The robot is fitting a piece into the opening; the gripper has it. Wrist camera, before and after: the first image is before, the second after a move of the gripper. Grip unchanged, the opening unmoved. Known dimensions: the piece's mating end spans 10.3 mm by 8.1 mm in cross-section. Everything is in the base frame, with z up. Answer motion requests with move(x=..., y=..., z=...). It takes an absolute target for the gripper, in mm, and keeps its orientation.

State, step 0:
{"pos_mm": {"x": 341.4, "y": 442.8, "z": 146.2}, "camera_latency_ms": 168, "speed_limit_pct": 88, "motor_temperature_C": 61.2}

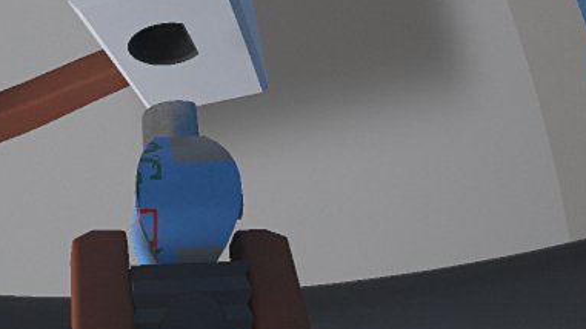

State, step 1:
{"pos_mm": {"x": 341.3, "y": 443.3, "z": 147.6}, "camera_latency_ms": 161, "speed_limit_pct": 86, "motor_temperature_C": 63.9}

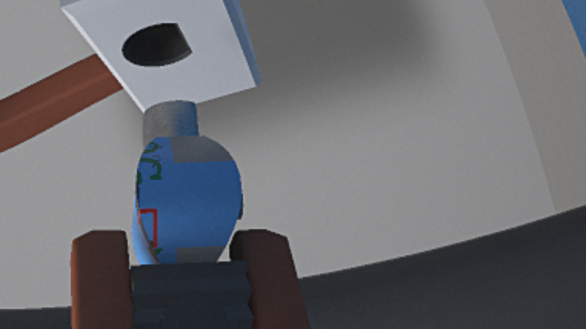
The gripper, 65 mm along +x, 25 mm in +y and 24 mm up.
move(x=406.3, y=468.3, z=171.6)
